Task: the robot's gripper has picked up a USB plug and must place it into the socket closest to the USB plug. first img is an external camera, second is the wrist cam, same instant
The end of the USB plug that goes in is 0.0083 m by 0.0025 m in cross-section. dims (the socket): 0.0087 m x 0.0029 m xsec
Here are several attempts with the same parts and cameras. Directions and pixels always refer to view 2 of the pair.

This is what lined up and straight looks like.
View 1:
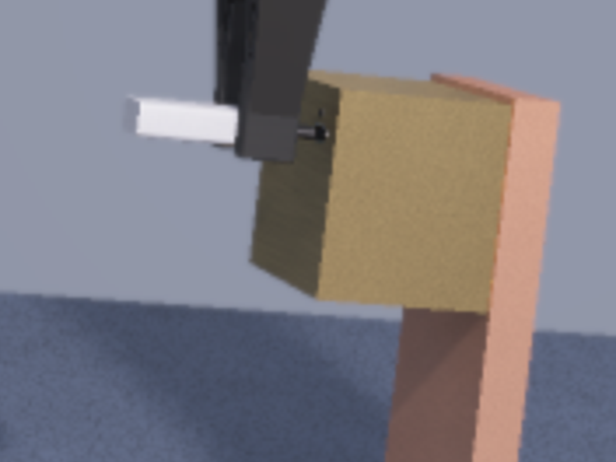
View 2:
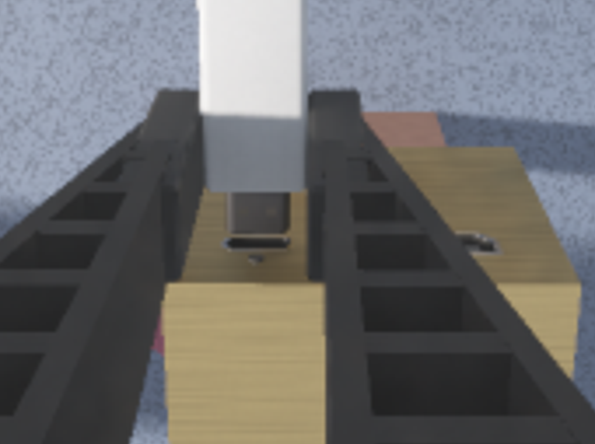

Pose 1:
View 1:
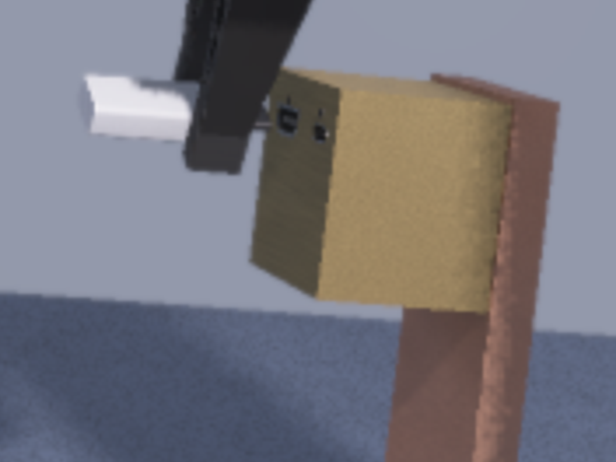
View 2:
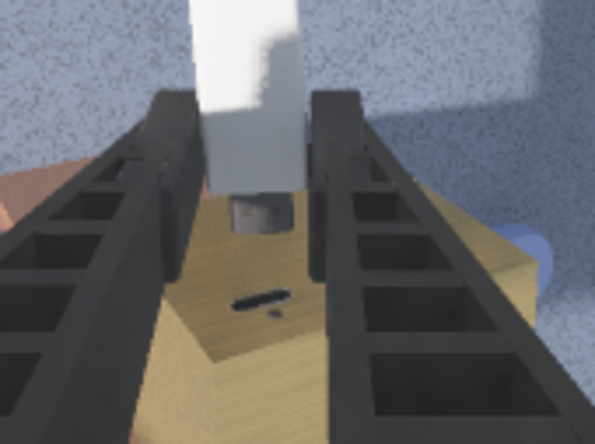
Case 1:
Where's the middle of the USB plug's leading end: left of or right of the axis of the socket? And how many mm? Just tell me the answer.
right, 0.6 mm

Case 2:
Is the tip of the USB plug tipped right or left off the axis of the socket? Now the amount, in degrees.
right, 2 deg

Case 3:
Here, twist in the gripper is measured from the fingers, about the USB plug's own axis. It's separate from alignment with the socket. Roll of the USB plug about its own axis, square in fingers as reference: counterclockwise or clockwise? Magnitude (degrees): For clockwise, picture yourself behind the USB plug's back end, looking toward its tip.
0 deg

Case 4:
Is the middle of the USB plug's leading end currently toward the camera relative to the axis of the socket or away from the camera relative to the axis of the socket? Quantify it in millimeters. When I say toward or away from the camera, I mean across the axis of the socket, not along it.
toward, 2.1 mm

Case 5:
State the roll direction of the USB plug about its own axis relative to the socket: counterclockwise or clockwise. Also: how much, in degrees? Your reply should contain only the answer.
clockwise, 28 deg

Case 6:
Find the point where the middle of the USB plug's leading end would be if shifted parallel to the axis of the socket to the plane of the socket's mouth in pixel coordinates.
[265, 308]

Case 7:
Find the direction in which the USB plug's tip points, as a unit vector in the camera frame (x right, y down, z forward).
[0.05, 0.95, 0.31]

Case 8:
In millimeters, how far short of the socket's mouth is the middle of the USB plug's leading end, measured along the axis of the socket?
11.7 mm

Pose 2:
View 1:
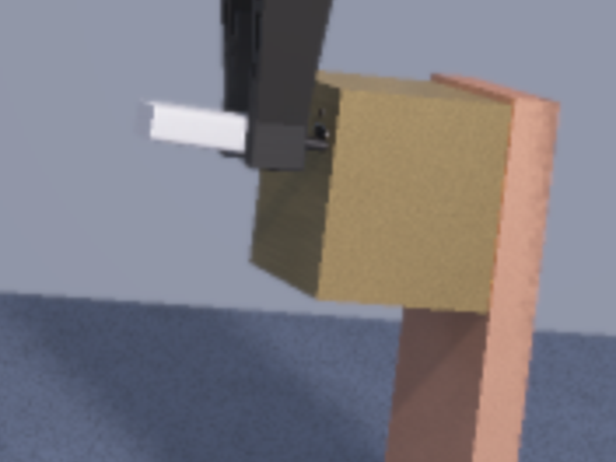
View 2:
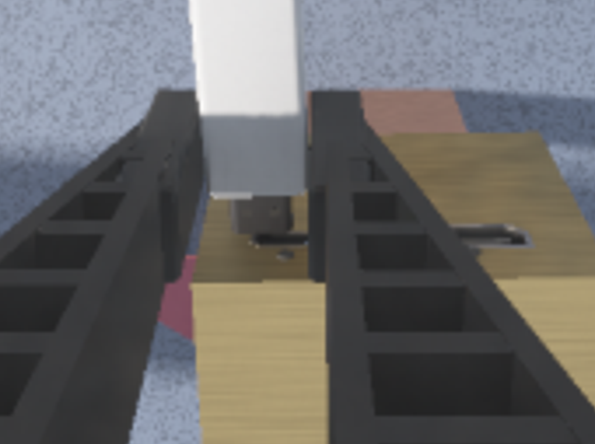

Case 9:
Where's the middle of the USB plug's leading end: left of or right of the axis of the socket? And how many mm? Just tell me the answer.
left, 3.1 mm

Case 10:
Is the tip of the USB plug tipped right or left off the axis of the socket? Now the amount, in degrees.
right, 2 deg

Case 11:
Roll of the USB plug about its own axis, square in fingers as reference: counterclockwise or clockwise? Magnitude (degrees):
0 deg

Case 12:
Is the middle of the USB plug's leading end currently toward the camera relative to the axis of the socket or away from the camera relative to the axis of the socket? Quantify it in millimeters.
away, 2.2 mm

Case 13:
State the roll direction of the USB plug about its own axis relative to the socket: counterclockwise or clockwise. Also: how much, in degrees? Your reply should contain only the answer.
0 deg

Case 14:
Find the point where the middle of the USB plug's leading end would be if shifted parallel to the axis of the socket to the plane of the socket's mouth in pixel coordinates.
[262, 231]

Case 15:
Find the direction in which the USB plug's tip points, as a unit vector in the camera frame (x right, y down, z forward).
[0.03, 0.92, 0.38]

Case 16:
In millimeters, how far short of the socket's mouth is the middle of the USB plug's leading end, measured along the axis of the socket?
0.3 mm

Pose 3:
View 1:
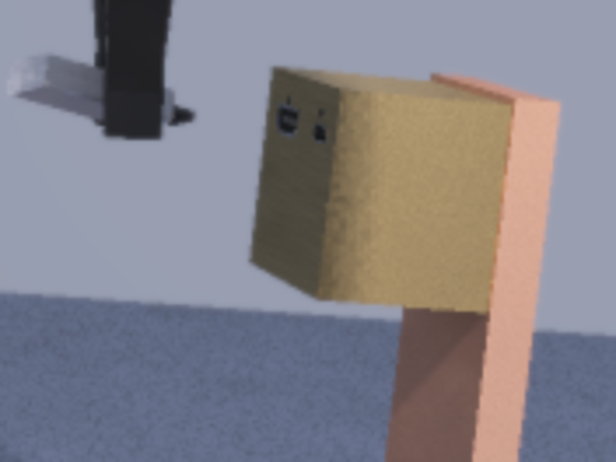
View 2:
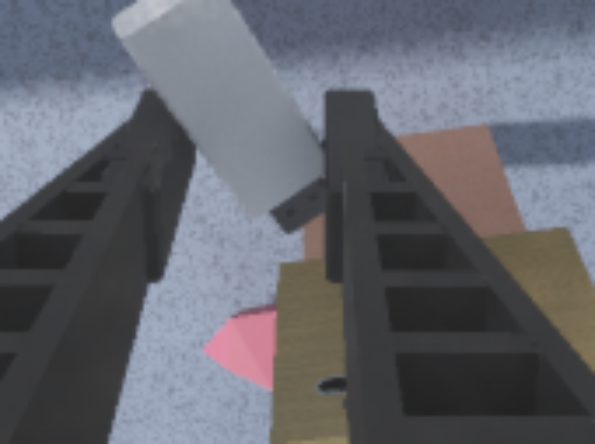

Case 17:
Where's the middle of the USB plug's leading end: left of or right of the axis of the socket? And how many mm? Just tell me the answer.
left, 1.3 mm

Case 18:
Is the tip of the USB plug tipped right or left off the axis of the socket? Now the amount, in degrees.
right, 19 deg

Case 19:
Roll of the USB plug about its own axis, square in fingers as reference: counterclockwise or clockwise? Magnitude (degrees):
counterclockwise, 22 deg

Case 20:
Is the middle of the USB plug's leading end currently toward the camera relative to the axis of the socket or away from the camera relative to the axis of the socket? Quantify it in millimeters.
toward, 0.5 mm

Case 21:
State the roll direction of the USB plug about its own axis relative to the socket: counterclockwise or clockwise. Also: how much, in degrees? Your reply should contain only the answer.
counterclockwise, 18 deg

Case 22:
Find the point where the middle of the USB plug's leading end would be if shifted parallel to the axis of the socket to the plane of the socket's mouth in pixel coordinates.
[339, 387]

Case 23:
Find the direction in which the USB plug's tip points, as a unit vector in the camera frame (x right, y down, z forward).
[0.44, 0.74, 0.51]

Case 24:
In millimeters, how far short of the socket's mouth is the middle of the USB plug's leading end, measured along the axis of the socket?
29.3 mm
